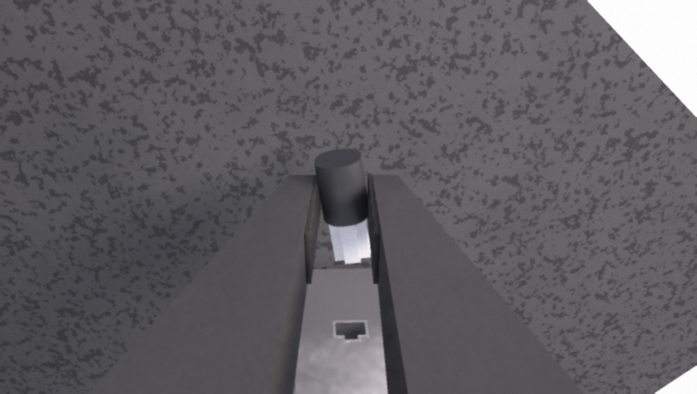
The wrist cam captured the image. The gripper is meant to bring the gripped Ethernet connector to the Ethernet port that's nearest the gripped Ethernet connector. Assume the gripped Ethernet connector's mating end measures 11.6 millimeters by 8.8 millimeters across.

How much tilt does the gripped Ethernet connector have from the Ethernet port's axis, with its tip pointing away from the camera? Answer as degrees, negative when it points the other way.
-1

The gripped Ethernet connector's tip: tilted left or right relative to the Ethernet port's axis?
Right

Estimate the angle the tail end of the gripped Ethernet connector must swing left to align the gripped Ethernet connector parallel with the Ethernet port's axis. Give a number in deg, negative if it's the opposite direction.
-10

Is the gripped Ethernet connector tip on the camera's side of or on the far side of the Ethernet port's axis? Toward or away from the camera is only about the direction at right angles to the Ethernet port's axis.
Camera's side

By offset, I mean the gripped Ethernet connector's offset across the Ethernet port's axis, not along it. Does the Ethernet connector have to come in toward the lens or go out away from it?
out
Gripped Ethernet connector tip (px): (352, 253)
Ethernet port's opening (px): (350, 328)
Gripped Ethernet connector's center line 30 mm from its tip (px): (339, 173)
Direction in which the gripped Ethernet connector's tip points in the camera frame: [0.14, 0.87, 0.47]
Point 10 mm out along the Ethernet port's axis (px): (351, 310)
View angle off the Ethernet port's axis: 44°
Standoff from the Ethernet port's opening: 44 mm
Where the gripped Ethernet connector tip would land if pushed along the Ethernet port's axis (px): (347, 347)
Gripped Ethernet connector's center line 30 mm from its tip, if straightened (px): (357, 174)
